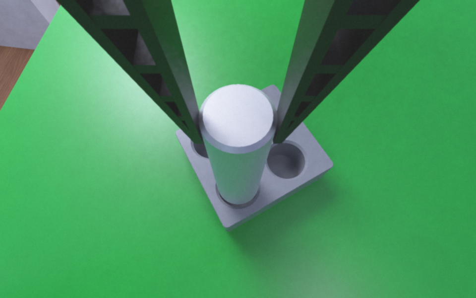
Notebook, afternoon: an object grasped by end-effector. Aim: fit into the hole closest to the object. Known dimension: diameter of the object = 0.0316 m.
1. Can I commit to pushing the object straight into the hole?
Yes. It's lined up and straight, so push it straight in.
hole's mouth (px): [237, 186]
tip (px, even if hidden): [237, 184]
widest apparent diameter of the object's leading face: 35 px
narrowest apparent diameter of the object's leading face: 34 px
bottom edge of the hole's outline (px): [237, 206]
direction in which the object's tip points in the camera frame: [0.00, 0.38, 0.92]
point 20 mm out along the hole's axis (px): [237, 179]
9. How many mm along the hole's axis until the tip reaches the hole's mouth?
Unclear when looking along the axis: probably 0 to 20 mm. A side view would settle it.
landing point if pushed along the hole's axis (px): [237, 186]
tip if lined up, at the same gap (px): [237, 184]
